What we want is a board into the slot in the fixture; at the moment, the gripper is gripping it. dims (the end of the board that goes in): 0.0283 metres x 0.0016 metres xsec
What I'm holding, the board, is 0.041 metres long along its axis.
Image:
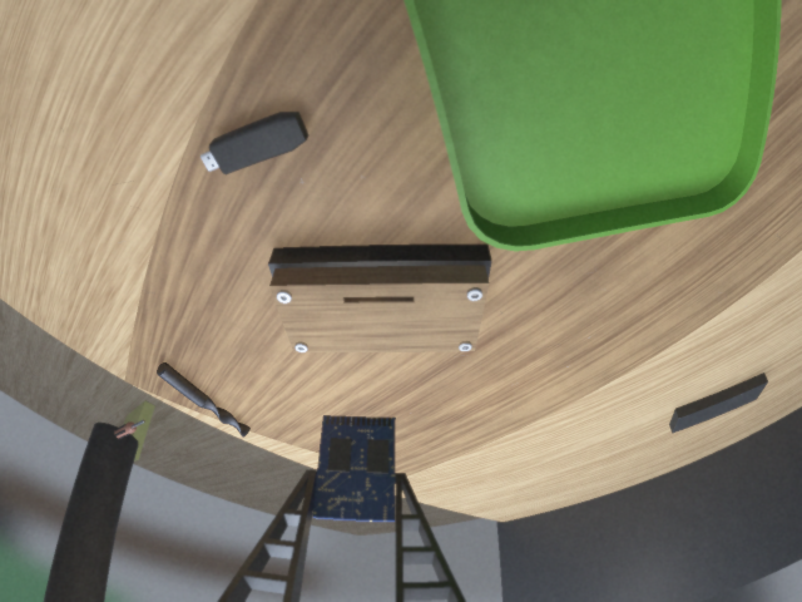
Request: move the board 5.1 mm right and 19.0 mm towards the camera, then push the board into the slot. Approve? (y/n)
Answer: No. Turn the board 2.1° counterclockwise, as seen from its back end. Then make that move, and guide it straight in.

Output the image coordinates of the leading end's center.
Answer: (359, 417)

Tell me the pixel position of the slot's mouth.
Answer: (378, 299)

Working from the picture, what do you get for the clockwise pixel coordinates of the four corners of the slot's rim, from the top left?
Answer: (343, 297), (414, 297), (414, 302), (344, 302)

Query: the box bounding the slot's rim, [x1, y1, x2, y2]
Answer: [343, 297, 414, 302]

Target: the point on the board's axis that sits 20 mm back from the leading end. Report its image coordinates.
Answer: (356, 465)

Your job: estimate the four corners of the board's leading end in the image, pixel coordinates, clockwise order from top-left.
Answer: (323, 414), (395, 417), (395, 418), (323, 416)

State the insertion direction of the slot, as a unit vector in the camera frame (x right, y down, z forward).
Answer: [0.01, -0.73, 0.69]

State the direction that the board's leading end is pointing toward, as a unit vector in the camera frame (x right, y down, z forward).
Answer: [0.01, -0.73, 0.69]

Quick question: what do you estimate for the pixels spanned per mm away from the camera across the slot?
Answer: 1.6

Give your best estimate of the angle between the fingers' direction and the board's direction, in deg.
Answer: 21.6

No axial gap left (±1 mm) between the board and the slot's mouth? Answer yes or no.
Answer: No

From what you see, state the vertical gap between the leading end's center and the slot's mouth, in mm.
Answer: 44.9

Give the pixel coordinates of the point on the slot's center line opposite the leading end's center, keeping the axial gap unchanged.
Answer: (374, 394)

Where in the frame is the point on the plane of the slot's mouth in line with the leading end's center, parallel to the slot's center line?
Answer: (365, 327)

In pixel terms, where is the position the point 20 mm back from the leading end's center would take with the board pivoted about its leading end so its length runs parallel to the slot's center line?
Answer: (356, 465)
